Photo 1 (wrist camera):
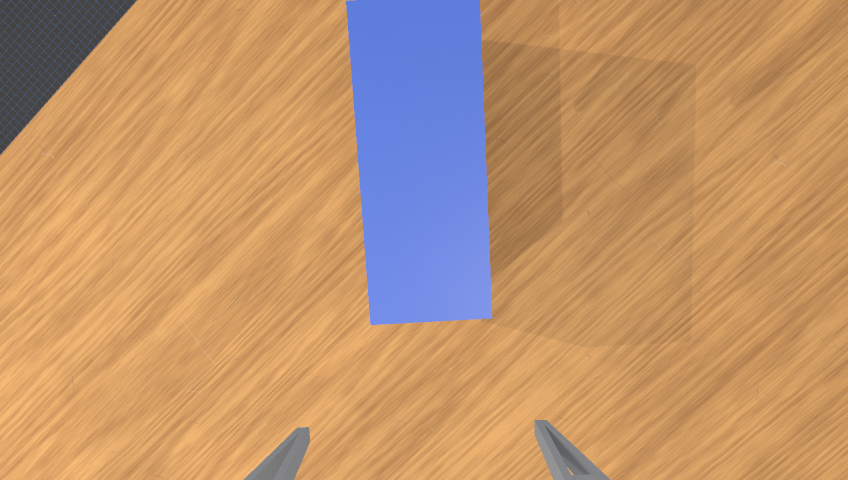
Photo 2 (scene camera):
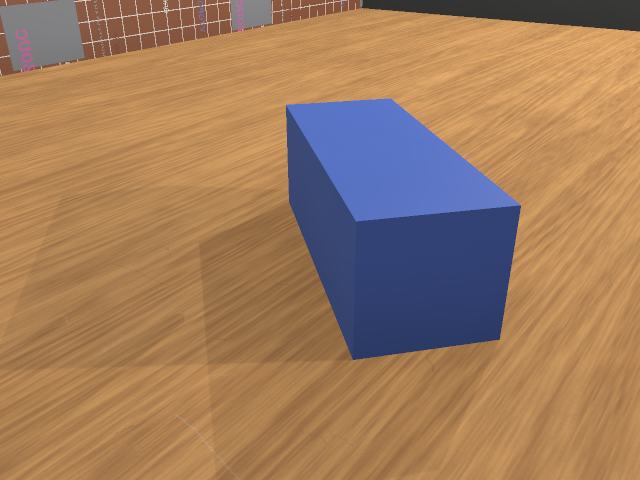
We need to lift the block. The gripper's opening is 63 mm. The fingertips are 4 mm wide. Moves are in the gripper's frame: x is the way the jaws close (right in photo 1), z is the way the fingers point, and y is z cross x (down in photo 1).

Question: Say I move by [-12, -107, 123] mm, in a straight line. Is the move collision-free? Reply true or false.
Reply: false

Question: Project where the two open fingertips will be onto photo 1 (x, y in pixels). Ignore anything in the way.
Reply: [334, 115] and [452, 111]

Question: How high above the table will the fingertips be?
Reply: 11 mm
